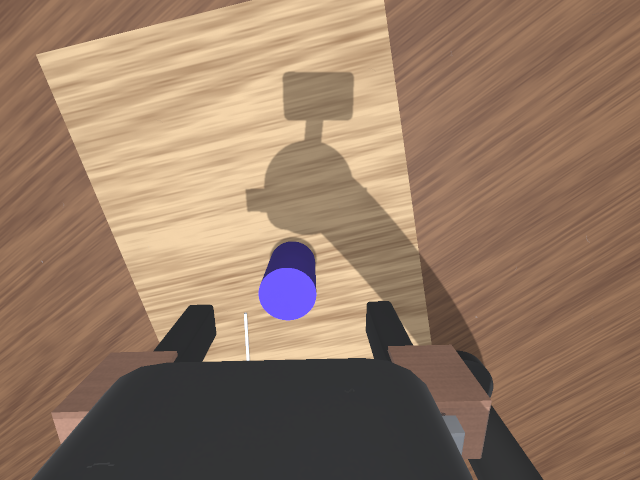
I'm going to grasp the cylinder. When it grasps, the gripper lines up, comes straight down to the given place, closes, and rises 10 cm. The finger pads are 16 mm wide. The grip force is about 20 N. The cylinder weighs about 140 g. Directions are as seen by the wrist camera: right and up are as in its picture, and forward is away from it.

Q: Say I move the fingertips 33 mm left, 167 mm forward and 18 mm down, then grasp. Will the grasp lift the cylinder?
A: No.

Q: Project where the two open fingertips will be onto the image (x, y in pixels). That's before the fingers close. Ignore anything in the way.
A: [239, 294] and [306, 293]

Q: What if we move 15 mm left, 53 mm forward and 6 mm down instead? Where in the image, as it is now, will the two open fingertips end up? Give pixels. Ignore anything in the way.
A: [220, 306] and [328, 304]

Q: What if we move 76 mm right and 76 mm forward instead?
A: [364, 291] and [459, 289]

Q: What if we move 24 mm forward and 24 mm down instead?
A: [230, 355] and [358, 352]

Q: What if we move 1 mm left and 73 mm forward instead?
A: [250, 291] and [348, 290]
